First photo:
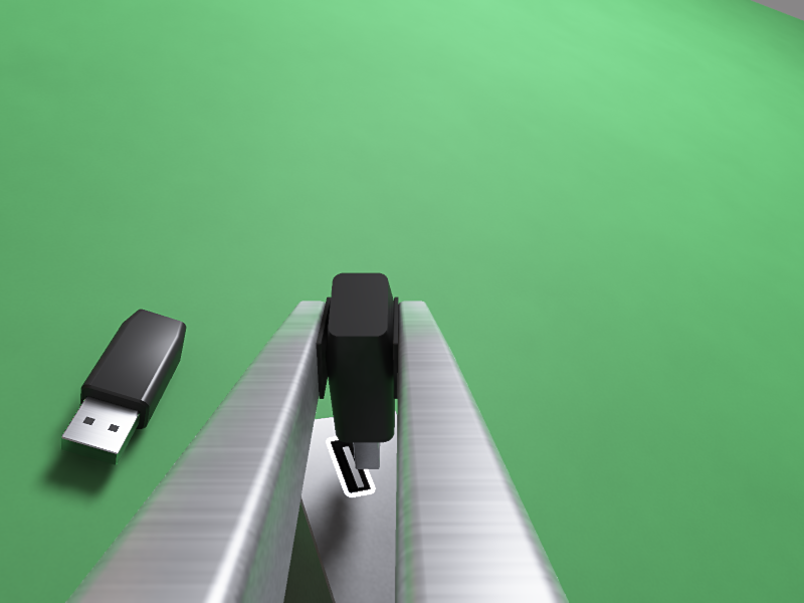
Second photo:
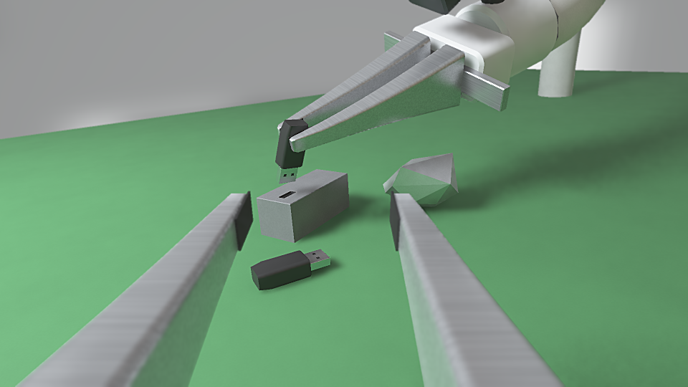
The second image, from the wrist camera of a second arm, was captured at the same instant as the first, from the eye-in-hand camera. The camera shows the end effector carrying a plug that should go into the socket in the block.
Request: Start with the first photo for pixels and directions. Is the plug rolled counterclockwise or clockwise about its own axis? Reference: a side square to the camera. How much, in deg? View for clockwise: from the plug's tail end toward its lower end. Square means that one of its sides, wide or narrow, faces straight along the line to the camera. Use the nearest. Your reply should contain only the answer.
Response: 5° clockwise
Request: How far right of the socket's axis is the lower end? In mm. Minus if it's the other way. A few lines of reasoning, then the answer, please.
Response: Lower end at (368, 441), socket at (350, 465)
Gap along the axis ≈ 8.8 mm
Pushed straight in, it lands at (355, 467)
Its miss has a component of 6.5 px right
Scale that way ≈ 5.02 px/mm
Offset = 6.5 / 5.02 = 1.3 mm
Final answer: 1.3
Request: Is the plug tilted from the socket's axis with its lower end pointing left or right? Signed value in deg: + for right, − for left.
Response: 15
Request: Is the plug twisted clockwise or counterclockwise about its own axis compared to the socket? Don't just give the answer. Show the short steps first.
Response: Across its lower end, its midline runs from (356, 441) to (380, 441)
Matched to the socket, that would run from (357, 445) to (379, 438)
So it's rolled about 22° clockwise
Final answer: Clockwise
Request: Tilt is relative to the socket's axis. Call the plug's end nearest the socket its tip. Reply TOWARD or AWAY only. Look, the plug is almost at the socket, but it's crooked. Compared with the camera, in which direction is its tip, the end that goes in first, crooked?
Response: AWAY
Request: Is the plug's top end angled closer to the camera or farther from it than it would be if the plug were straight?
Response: It's angled closer to the camera.
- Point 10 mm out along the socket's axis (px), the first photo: (364, 435)
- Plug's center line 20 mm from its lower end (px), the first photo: (364, 380)
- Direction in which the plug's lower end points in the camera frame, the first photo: [0.00, 0.67, 0.74]
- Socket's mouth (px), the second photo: (287, 194)
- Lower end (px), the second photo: (285, 180)
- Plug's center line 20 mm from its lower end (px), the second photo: (290, 152)
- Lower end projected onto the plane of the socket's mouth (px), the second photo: (287, 194)
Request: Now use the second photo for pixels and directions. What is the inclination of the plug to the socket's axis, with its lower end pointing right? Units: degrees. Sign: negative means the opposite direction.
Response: -14
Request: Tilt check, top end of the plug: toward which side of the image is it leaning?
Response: Right
